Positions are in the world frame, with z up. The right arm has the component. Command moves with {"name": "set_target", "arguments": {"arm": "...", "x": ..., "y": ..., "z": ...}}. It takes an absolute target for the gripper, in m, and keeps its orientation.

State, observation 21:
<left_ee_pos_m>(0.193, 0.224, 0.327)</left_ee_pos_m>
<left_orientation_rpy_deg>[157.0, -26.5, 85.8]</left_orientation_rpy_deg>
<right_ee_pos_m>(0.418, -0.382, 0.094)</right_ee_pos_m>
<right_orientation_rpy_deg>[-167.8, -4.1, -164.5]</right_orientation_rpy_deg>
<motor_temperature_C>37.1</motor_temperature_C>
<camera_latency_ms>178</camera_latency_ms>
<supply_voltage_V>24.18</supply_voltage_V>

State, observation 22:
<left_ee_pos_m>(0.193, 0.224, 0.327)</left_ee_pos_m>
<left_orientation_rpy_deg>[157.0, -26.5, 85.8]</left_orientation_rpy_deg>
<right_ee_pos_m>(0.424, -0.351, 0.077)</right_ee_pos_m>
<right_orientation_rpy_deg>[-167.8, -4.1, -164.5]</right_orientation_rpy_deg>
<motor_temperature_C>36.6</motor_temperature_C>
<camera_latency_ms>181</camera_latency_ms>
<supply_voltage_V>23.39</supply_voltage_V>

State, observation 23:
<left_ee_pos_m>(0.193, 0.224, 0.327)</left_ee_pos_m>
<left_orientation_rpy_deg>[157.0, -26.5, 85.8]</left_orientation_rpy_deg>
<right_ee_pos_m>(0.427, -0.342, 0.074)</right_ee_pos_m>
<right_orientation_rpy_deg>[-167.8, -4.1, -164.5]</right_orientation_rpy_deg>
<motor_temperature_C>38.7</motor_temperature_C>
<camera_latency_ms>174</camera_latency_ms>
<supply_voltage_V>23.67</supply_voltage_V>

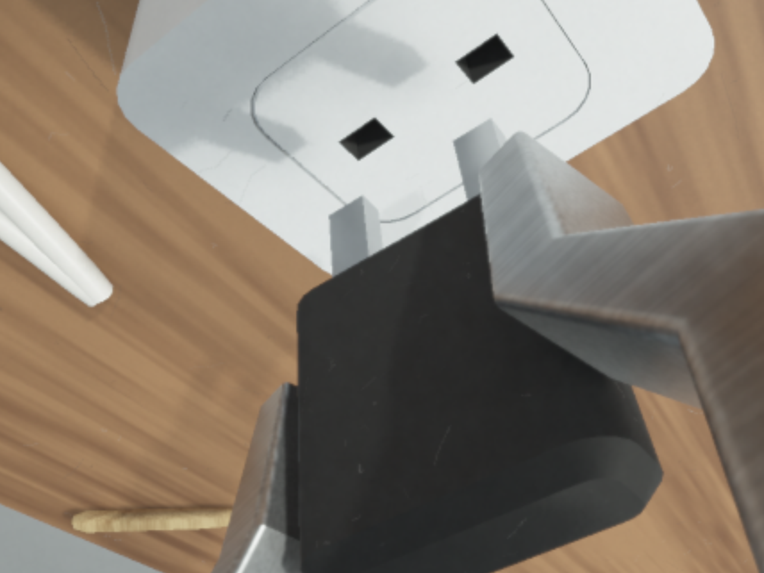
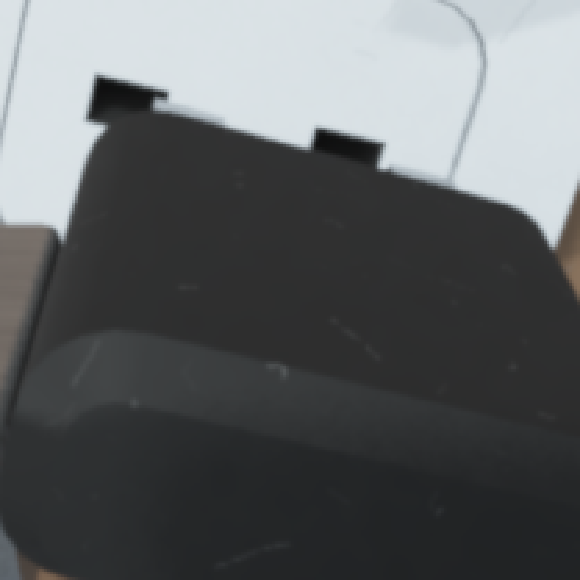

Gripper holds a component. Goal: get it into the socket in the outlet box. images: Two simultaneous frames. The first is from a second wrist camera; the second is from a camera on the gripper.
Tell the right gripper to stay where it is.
{"name": "set_target", "arguments": {"arm": "right", "x": 0.427, "y": -0.342, "z": 0.074}}
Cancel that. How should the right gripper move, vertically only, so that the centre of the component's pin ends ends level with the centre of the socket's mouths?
{"name": "set_target", "arguments": {"arm": "right", "x": 0.427, "y": -0.342, "z": 0.063}}
